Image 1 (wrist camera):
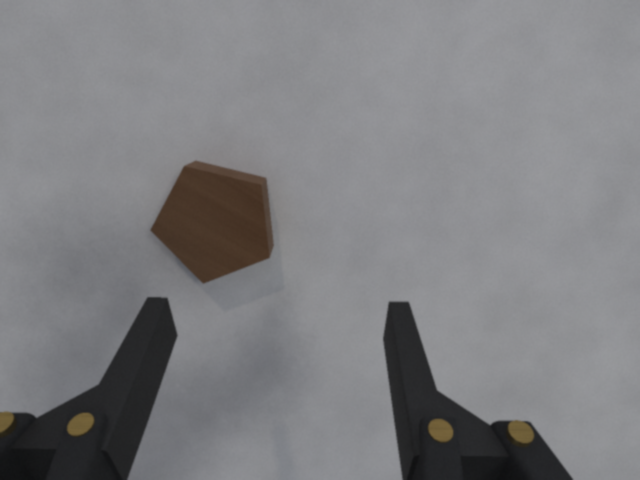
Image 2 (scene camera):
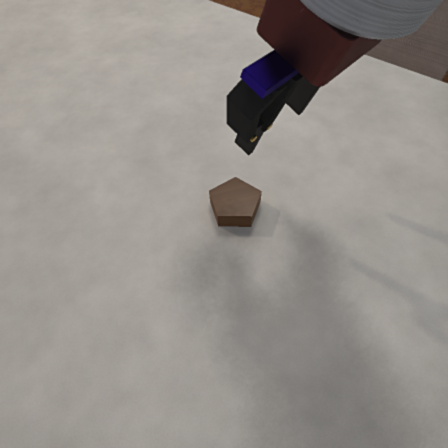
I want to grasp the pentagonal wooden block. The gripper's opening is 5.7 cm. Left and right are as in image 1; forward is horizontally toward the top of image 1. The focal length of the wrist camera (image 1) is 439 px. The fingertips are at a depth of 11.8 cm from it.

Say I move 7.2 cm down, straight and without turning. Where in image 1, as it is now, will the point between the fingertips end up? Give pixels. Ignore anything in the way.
(294, 239)

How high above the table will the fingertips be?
0.9 cm

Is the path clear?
No.

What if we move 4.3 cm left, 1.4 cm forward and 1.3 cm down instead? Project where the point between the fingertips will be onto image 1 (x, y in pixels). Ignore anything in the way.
(133, 253)

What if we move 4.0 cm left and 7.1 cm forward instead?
(86, 27)

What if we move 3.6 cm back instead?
(282, 431)

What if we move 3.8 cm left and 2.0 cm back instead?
(145, 382)

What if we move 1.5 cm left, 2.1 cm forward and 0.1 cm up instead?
(217, 246)

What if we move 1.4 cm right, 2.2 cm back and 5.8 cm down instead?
(328, 300)

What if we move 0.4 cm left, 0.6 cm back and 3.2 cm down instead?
(275, 291)

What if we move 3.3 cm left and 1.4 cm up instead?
(136, 347)
